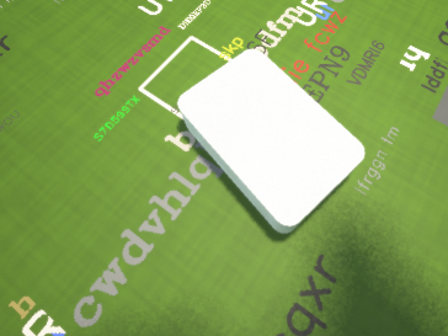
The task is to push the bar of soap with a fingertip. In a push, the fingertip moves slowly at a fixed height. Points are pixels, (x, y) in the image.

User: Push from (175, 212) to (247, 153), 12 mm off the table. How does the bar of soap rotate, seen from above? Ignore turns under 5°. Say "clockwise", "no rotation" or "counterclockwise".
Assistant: no rotation
